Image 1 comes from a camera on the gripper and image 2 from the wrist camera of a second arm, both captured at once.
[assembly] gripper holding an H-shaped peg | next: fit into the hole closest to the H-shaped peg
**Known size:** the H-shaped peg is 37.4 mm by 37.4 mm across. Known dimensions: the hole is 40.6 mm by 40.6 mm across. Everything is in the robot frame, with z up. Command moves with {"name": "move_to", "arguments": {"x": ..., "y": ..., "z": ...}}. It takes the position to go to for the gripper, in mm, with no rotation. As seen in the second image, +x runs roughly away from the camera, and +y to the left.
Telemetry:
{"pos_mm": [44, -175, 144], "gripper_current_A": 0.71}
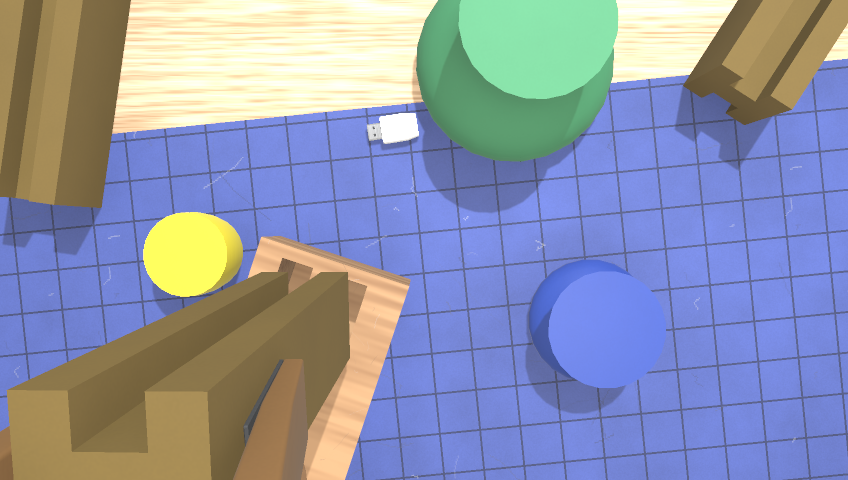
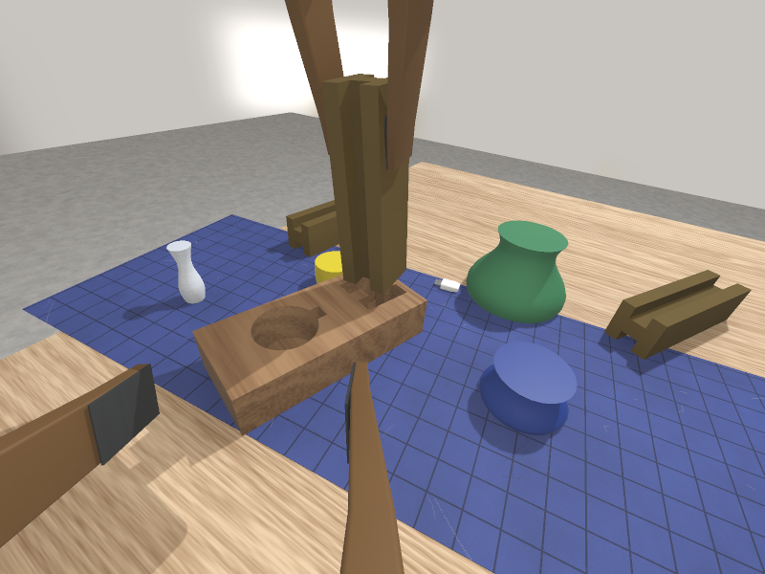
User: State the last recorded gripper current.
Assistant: 0.71 A

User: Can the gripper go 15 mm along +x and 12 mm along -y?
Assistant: {"name": "move_to", "arguments": {"x": 59, "y": -187, "z": 144}}
